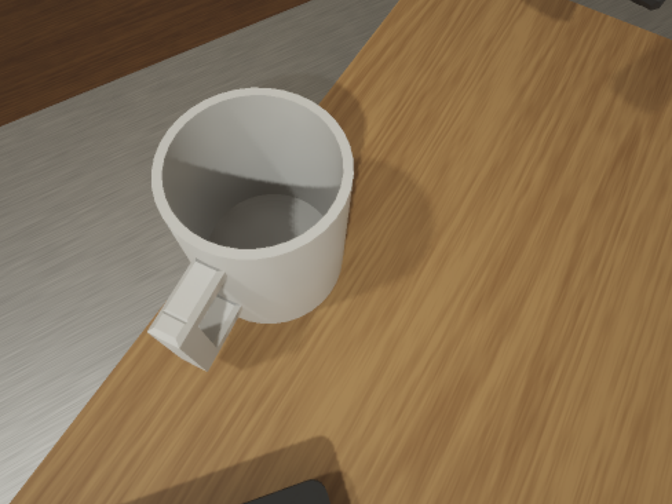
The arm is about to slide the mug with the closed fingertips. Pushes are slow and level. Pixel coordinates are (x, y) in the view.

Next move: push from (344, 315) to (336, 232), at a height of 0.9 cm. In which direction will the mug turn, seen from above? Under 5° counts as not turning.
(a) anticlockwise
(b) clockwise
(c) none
a

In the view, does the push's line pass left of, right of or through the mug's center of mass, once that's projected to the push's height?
Right of it

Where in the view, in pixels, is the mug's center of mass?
(258, 235)
